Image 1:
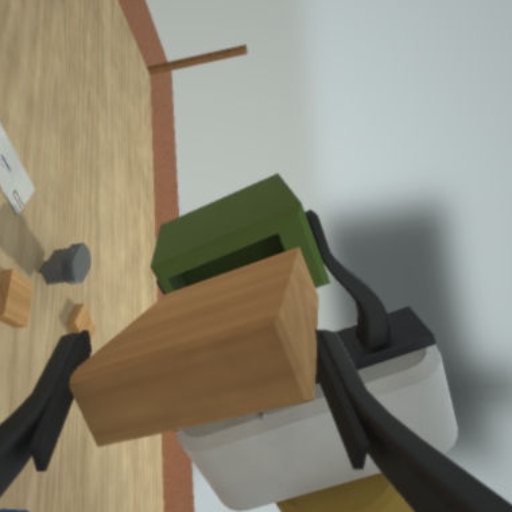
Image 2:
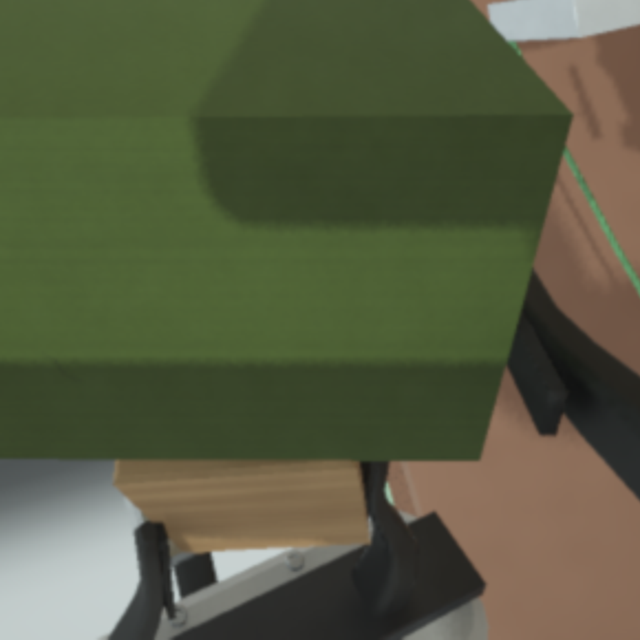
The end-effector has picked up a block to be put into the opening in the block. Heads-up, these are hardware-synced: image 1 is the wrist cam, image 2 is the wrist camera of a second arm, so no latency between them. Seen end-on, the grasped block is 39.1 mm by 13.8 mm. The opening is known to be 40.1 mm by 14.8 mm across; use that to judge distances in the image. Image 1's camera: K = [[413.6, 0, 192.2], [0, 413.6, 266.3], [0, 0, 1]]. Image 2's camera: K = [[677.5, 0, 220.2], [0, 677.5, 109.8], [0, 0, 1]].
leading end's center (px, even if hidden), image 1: x=238, y=294
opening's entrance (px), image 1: x=230, y=274
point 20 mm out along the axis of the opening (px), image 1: x=234, y=304
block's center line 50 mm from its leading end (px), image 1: x=177, y=388
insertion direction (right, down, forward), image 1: [0.01, -0.43, 0.90]
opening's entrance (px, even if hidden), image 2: x=252, y=341
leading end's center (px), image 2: x=229, y=429
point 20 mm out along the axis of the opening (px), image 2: x=251, y=437
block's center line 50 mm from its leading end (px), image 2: x=273, y=511
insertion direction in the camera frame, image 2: [-0.02, -0.87, -0.48]
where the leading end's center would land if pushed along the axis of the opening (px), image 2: x=228, y=303
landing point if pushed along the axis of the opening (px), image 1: x=231, y=253

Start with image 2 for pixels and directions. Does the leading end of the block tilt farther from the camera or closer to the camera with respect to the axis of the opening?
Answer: closer

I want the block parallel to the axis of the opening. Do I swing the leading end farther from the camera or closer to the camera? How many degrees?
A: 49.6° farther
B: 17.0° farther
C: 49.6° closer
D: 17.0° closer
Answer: B

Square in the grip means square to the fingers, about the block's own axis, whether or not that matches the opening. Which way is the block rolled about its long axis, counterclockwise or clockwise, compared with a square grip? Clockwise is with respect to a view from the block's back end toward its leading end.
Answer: counterclockwise

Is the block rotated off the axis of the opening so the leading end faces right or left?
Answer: left

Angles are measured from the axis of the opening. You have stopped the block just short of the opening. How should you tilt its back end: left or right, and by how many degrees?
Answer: Left, 10.3°

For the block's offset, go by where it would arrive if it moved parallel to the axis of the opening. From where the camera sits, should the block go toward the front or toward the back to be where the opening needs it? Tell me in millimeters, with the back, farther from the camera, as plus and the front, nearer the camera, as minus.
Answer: -7 mm

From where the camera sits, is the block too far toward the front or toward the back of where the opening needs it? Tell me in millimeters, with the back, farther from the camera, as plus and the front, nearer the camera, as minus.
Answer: +7 mm

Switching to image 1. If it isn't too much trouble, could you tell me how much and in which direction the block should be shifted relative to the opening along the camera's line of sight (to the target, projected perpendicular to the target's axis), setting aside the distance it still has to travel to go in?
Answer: 8 mm away from the camera

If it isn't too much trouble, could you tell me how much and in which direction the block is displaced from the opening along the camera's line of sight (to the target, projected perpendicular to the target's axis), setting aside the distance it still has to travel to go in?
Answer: 8 mm toward the camera
